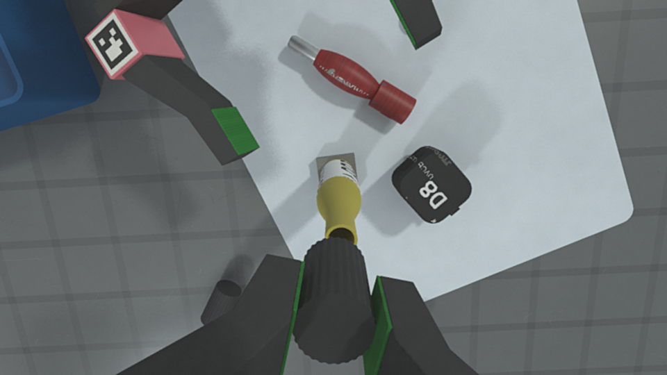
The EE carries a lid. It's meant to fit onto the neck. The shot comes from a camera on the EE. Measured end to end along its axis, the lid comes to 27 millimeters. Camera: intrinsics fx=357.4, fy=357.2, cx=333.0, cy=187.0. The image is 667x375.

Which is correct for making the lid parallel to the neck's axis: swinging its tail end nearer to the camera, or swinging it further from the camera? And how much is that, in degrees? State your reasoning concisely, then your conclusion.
Leading end at (334, 265)
20 mm back along its center line: (334, 309)
If it were straight, that would be at (334, 305)
The difference has a component of 4.3 px further from the camera
At about 4.04 px/mm, that's 4.3 / 4.04 = 1.1 mm
Its tail end leans asin(1.1 / 20) = 3° that way, so its leading end points nearer to the camera
=> Nearer, 3°
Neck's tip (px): (341, 240)
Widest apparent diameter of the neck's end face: 33 px
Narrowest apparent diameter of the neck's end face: 31 px
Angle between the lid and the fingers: 0°
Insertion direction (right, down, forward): [0.00, -0.23, 0.97]
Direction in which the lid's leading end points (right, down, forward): [0.00, -0.28, 0.96]
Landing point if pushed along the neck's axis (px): (333, 243)
